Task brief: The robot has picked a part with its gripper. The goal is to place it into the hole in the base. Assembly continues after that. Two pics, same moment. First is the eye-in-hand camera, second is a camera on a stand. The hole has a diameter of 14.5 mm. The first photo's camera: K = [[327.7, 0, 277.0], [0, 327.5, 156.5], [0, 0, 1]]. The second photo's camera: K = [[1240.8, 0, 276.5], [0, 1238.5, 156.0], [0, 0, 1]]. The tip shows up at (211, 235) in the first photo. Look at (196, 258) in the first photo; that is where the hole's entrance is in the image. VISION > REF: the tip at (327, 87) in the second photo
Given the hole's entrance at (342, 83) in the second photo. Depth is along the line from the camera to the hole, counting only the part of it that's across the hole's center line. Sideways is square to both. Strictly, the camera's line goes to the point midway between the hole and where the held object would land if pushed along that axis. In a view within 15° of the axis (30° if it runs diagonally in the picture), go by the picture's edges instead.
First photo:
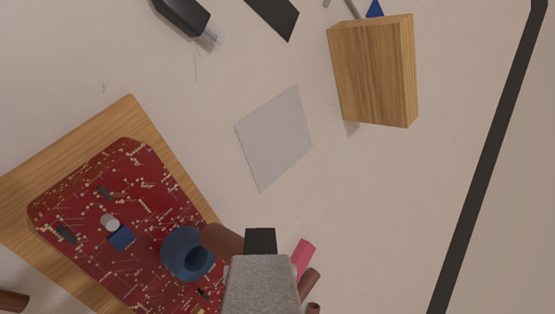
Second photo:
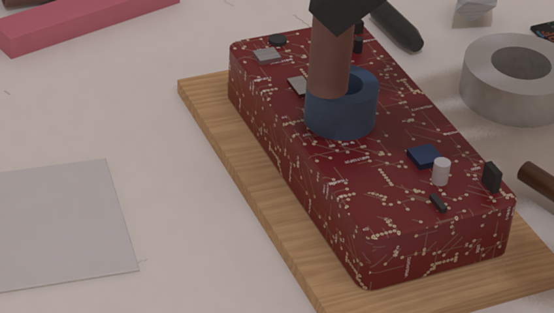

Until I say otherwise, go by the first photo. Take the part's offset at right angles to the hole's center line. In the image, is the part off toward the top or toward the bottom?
Top
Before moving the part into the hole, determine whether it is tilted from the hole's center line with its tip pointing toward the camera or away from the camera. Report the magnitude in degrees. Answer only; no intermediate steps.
0°
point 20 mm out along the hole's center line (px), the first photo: (218, 275)
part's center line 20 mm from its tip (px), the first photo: (235, 250)
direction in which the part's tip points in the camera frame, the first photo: [-0.71, -0.19, 0.68]
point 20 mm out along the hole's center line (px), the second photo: (347, 35)
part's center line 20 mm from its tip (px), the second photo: (332, 37)
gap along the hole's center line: 8 mm
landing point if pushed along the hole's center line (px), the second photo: (325, 106)
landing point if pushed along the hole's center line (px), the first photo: (203, 230)
